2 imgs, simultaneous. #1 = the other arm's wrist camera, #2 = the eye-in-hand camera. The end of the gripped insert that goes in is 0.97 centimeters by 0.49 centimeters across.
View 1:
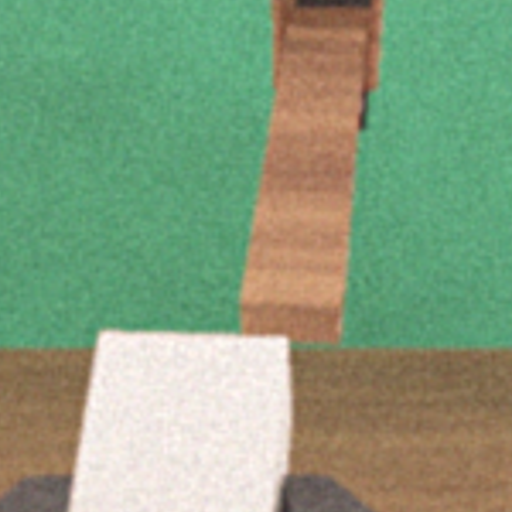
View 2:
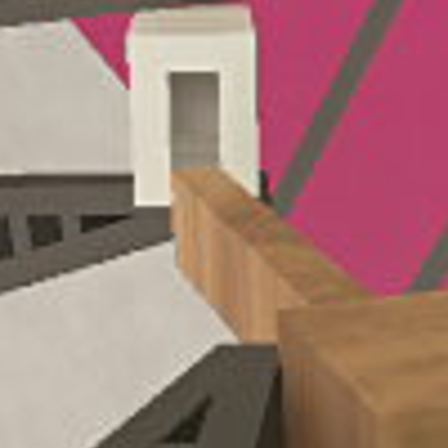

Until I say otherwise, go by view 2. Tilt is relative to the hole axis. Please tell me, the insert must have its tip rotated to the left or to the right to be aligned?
To the right.

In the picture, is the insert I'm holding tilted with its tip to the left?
Yes

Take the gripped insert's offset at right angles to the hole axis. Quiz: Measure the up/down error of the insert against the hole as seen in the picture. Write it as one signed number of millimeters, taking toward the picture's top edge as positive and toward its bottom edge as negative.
-8.4 mm
